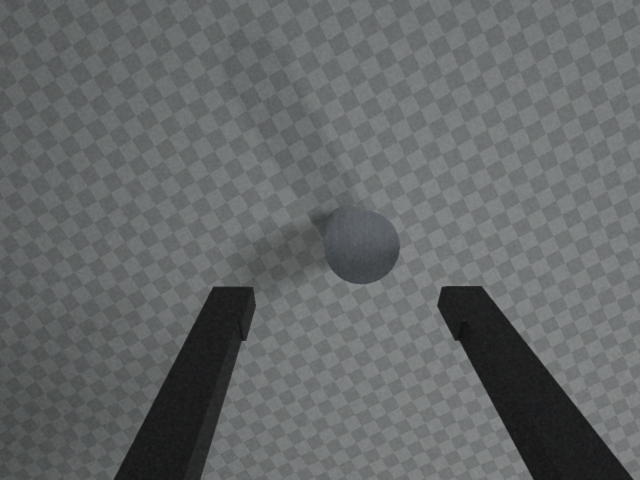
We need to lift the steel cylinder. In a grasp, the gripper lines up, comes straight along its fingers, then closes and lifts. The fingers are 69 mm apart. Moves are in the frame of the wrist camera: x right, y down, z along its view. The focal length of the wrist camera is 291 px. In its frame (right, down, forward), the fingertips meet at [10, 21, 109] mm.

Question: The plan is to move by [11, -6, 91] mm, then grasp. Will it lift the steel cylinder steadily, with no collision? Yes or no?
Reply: No
